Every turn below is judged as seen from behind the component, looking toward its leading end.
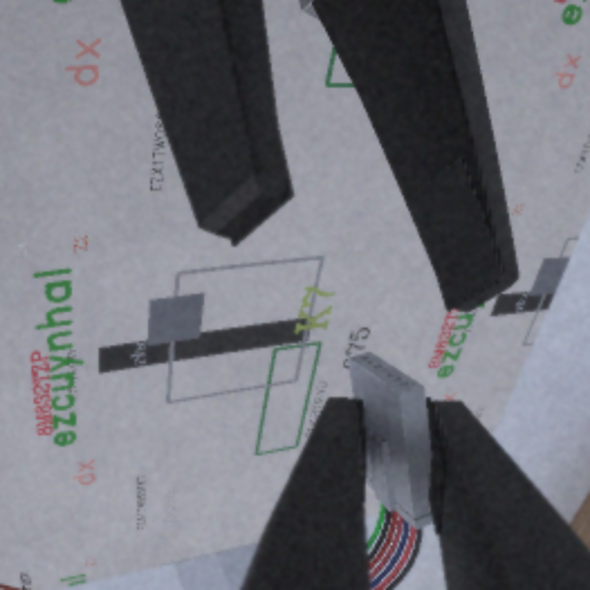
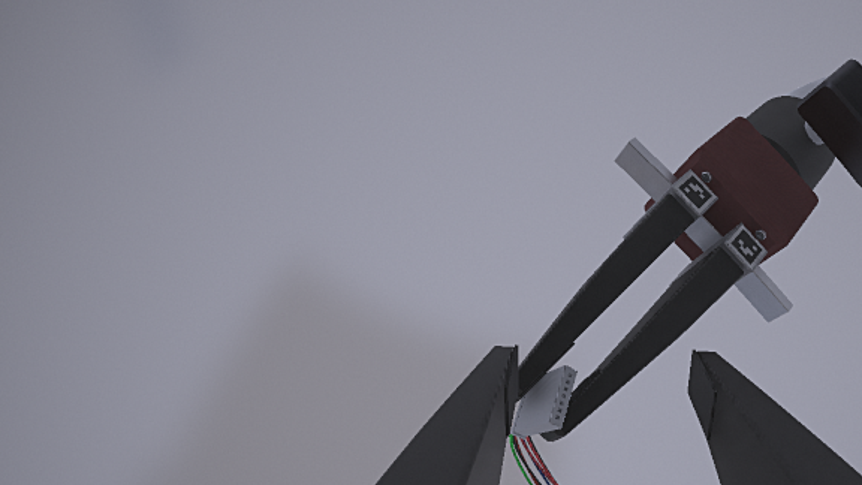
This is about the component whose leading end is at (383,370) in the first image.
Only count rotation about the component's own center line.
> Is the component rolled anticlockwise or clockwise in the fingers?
clockwise
